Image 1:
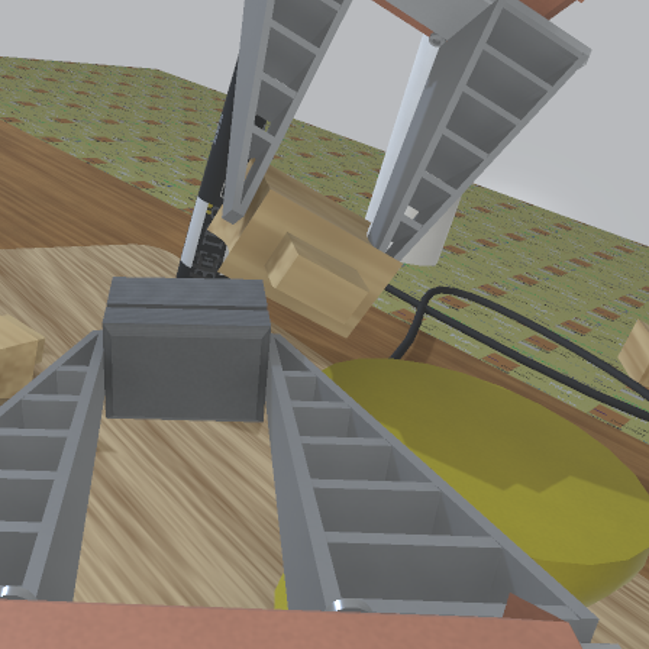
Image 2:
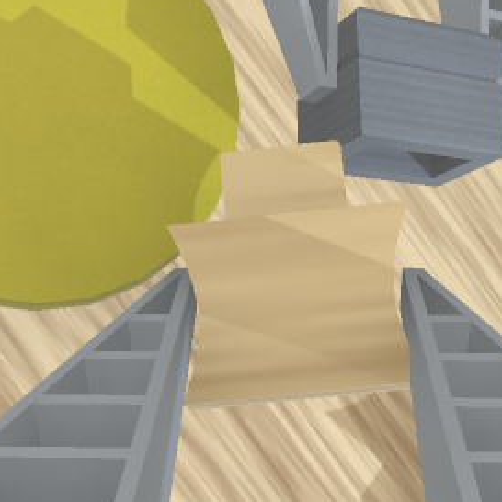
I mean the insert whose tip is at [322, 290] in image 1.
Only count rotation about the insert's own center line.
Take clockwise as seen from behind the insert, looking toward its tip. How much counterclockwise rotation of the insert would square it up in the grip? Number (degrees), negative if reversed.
0
